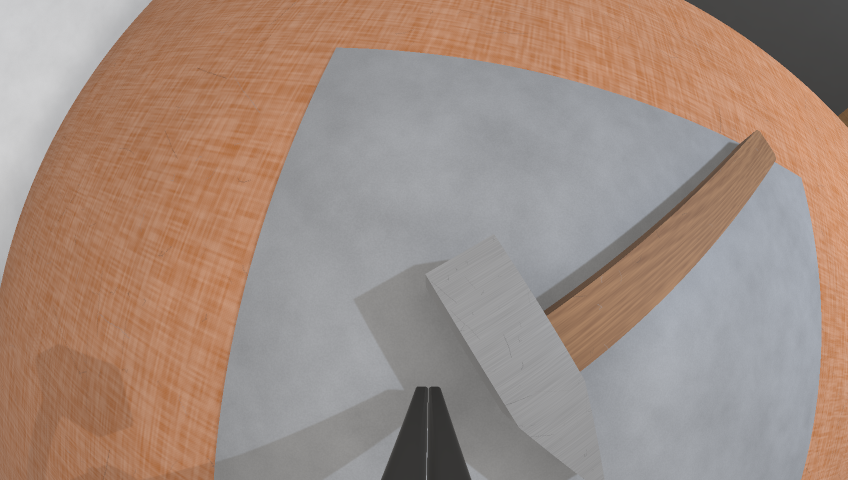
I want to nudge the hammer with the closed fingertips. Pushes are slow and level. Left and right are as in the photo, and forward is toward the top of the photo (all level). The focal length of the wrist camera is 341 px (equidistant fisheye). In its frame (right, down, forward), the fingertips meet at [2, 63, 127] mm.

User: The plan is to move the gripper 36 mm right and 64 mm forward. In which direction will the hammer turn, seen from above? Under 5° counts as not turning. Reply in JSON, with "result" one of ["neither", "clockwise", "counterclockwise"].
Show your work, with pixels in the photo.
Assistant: The push goes from [428, 397] to [510, 244].
In the photo, it goes mostly up.
The center of mass is at [548, 340].
The push's line passes left of the center of mass.
Pushing up, left of the center of mass, turns it clockwise.
Answer: {"result": "clockwise"}
